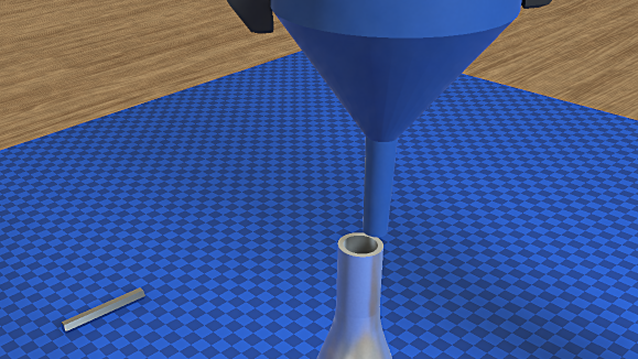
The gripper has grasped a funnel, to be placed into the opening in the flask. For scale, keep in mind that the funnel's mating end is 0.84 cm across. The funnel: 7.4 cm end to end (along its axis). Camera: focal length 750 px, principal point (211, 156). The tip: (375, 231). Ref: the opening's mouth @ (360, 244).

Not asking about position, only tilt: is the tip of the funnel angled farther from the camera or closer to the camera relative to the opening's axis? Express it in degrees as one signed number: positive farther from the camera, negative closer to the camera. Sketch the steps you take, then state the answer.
Tip at (375, 231)
50 mm back along its center line: (387, 60)
If it were straight, that would be at (384, 61)
The difference has a component of 0.9 px farther from the camera
At about 1.29 px/mm, that's 0.9 / 1.29 = 0.7 mm
Its rear end leans asin(0.7 / 50) = 1° that way, so its tip points closer to the camera
Answer: -1
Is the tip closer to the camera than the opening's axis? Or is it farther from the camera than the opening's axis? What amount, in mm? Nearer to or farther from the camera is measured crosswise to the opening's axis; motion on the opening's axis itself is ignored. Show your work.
Tip at (375, 231), opening at (360, 244)
Gap along the axis ≈ 6.4 mm
Pushed straight in, it lands at (374, 250)
Its miss has a component of 4.8 px closer to the camera
Scale that way ≈ 1.9 px/mm
Offset = 4.8 / 1.9 = 2.5 mm
Answer: 2.5 mm closer
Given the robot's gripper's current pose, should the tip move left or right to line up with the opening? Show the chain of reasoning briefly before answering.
Tip at (375, 231), opening at (360, 244)
Gap along the axis ≈ 6.4 mm
Pushed straight in, it lands at (374, 250)
Its miss has a component of 13.8 px right
Scale that way ≈ 3.57 px/mm
Offset = 13.8 / 3.57 = 3.9 mm
Answer: left
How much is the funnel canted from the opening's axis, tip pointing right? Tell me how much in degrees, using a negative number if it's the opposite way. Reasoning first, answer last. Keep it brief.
Tip at (375, 231)
50 mm back along its center line: (387, 60)
If it were straight, that would be at (384, 61)
The difference has a component of 2.9 px right
At about 4.08 px/mm, that's 2.9 / 4.08 = 0.7 mm
Its rear end leans asin(0.7 / 50) = 1° that way, so its tip points left
Answer: -1
